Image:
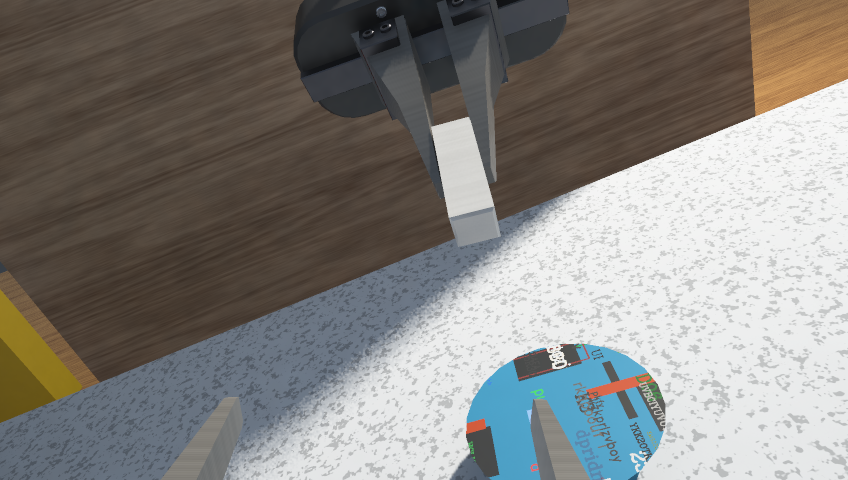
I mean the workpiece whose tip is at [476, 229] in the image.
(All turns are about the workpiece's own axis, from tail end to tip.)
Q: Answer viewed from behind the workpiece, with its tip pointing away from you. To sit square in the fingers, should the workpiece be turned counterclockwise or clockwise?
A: Clockwise
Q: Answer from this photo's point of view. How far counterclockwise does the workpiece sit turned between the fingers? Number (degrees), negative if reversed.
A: -3.9
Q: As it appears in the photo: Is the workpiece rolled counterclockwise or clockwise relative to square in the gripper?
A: Clockwise
